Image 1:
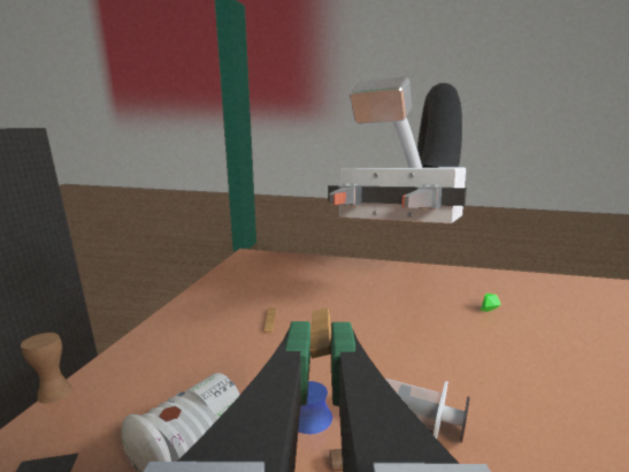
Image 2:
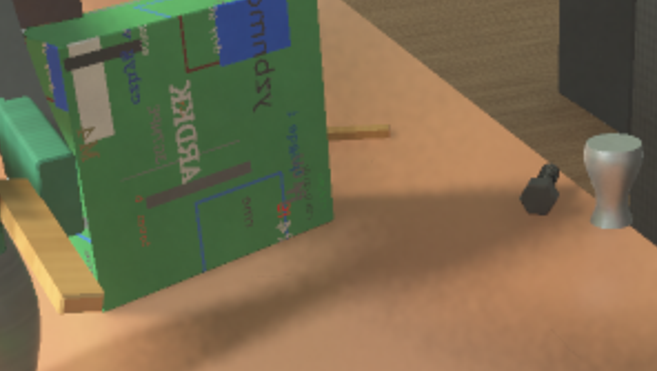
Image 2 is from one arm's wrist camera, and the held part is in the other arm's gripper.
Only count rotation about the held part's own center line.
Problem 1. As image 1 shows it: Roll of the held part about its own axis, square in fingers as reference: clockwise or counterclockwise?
Counterclockwise
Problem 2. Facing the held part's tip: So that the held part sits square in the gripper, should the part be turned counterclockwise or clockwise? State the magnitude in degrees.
15 degrees counterclockwise
